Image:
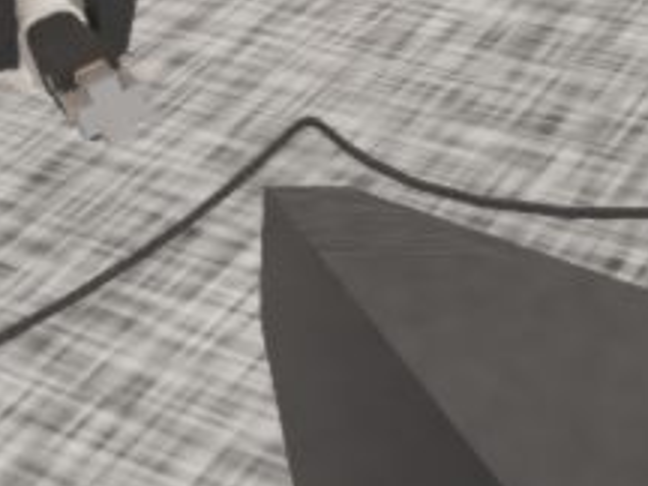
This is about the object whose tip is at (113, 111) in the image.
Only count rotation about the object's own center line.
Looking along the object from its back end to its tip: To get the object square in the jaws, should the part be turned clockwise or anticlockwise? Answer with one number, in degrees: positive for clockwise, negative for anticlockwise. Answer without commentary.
-18
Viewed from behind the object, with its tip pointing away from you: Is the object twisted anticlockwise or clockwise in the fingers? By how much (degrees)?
18 degrees clockwise
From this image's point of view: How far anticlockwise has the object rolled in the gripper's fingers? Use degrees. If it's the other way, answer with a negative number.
18
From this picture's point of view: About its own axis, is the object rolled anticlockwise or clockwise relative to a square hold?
Anticlockwise
